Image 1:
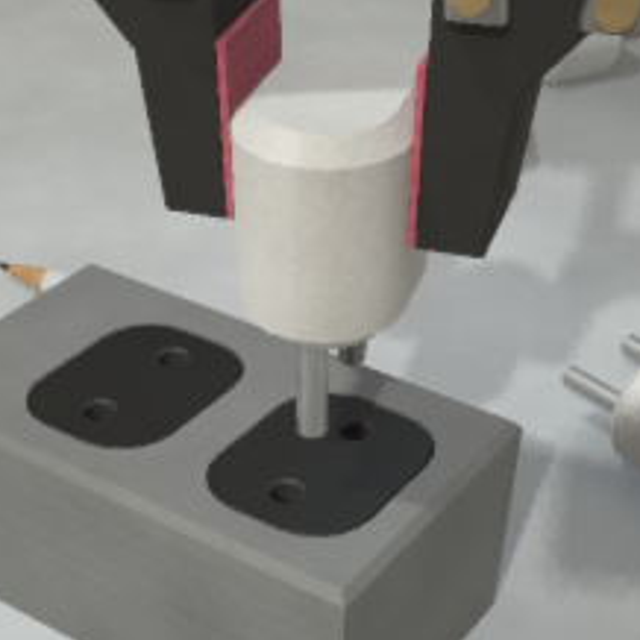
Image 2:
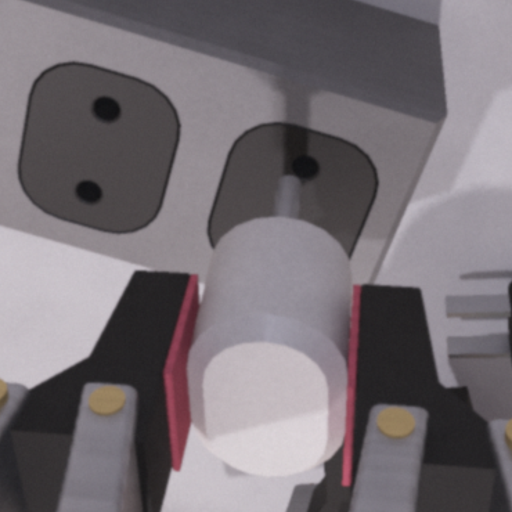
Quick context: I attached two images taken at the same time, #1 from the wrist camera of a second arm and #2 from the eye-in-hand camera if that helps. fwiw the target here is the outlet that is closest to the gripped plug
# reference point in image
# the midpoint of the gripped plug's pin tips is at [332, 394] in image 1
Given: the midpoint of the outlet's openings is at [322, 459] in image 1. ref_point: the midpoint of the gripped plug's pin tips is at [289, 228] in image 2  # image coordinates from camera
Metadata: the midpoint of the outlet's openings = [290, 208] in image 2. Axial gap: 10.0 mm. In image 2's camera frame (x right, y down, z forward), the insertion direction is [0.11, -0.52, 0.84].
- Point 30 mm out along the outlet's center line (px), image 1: [323, 273]
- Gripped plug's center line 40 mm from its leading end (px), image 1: [337, 113]
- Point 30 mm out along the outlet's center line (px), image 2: [274, 312]
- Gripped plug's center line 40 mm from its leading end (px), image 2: [267, 395]
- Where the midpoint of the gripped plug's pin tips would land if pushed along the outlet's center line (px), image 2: [294, 197]
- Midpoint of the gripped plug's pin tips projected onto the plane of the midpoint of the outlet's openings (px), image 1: [331, 450]
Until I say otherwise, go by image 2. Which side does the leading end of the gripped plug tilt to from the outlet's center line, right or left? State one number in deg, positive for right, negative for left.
-1
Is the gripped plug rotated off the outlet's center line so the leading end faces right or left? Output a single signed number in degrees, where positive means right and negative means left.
-1
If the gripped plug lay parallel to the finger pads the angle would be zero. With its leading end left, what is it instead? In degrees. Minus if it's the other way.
+1
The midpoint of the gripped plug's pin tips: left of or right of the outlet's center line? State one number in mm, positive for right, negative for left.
+0.4
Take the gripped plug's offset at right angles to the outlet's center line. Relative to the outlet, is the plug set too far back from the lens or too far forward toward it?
Too far forward toward the lens, 2.7 mm.
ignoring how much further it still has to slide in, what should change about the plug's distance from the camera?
make it farther
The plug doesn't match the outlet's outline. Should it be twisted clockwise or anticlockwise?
clockwise
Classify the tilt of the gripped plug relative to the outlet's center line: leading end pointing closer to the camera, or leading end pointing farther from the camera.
Closer
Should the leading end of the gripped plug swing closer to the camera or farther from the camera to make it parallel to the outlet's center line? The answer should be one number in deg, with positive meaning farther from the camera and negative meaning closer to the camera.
+2
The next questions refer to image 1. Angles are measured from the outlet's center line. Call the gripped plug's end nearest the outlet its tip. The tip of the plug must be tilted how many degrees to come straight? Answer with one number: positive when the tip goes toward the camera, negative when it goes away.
+2°
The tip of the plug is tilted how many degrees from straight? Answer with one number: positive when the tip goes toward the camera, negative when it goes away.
-2°
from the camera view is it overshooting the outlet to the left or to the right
to the right
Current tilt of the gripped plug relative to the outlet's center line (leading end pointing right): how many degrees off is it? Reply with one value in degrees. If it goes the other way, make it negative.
0
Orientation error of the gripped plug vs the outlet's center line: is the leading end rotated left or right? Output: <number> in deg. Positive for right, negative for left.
0
